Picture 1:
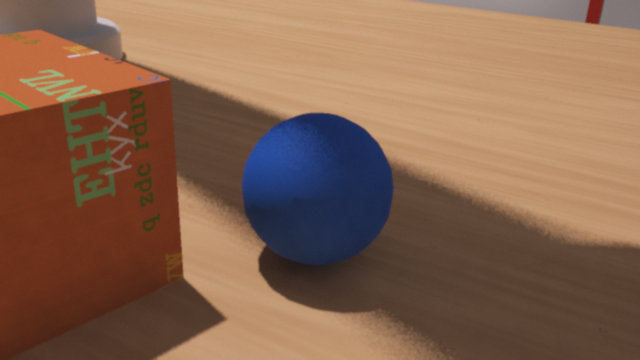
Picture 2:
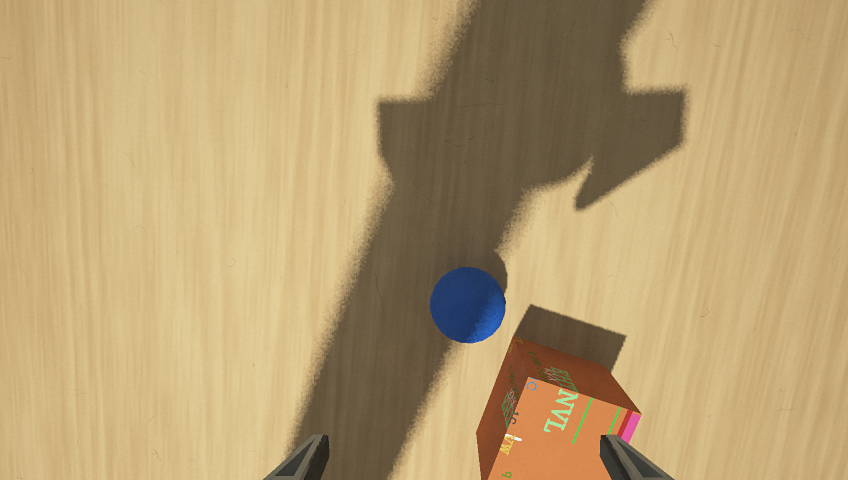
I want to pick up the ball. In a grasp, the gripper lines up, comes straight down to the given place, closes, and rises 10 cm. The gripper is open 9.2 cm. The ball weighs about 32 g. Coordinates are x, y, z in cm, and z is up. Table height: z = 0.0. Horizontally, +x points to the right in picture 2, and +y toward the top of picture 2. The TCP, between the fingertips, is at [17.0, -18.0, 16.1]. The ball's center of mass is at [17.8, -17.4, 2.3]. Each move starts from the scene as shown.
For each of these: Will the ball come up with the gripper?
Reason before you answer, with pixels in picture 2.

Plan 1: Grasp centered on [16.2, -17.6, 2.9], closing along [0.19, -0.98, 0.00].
Open fingertips: [427, 239] and [455, 380]
Their height above the table: 2.9 cm
Way in: clear.
The fingers overlap it by 1.4 cm from their tips.
They meet a corner or a slope.
That's too steep for friction to hold.
Answer: No.

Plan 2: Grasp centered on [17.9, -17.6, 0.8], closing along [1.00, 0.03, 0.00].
Open fingertips: [398, 302] and [538, 300]
Their height above the table: 0.8 cm
Way in: clear.
The fingers overlap it by 3.9 cm from their tips.
Width at the pads: 4.6 cm
Once gripped, the pads press on it head-on.
Weight: about 32 g
Center of mass: [467, 304], 0.3 cm horizontally from the middle of where it's gripped
The pads can hold that.
Answer: Yes.
